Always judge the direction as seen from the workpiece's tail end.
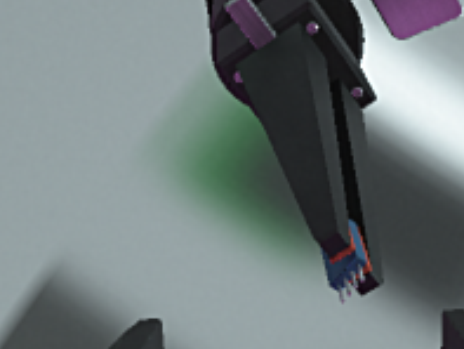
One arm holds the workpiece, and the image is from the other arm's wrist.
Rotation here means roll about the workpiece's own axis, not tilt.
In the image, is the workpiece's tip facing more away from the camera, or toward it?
Toward

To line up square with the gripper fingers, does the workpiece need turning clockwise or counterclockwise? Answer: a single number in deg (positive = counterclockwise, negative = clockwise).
19

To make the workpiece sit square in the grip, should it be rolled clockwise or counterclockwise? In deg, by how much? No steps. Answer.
Counterclockwise, 19°
